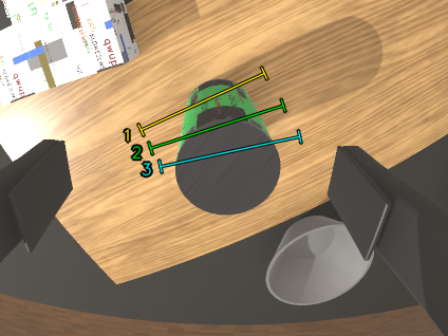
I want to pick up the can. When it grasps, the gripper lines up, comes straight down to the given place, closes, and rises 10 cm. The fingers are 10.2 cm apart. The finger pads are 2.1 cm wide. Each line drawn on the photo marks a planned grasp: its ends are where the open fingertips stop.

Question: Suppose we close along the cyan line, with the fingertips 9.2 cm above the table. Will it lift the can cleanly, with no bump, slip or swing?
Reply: Yes
